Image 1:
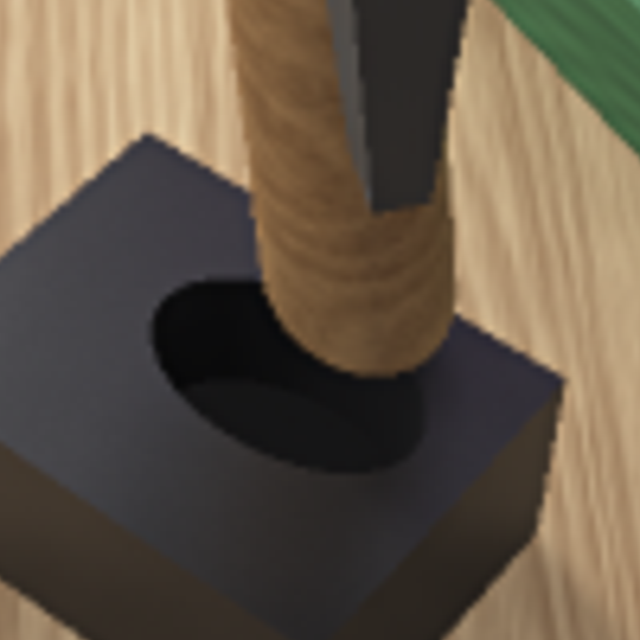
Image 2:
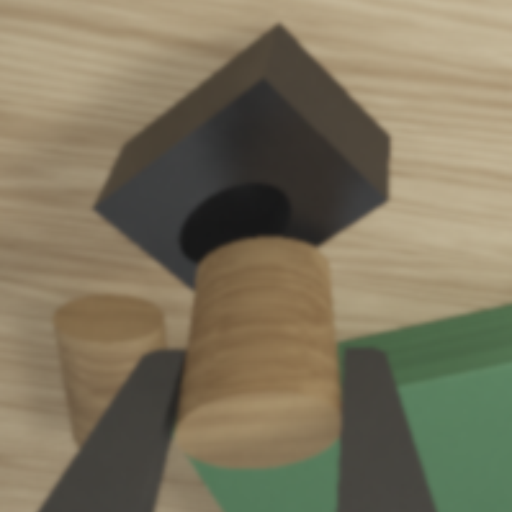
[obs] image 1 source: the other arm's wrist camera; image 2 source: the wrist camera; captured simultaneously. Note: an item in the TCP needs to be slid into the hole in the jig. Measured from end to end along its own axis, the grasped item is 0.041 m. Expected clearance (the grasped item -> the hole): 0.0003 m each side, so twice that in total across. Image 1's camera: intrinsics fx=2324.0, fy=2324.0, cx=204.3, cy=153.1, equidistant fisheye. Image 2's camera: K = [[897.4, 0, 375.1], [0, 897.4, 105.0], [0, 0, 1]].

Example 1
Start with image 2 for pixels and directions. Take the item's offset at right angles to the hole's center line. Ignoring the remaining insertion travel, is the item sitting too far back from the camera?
Yes.
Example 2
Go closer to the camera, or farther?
Closer.
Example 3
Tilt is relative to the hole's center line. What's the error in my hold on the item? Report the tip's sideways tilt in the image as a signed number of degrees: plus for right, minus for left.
-6°
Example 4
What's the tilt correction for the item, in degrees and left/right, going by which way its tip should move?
6° right
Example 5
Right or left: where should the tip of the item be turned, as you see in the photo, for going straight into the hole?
right
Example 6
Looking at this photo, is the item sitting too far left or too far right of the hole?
It's sitting too far right.
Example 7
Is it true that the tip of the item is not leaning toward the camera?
Yes
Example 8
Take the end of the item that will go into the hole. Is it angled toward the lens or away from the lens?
Away from the lens
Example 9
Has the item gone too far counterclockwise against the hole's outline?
No
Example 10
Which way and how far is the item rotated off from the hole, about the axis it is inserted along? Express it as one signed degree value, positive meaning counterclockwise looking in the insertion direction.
-39°
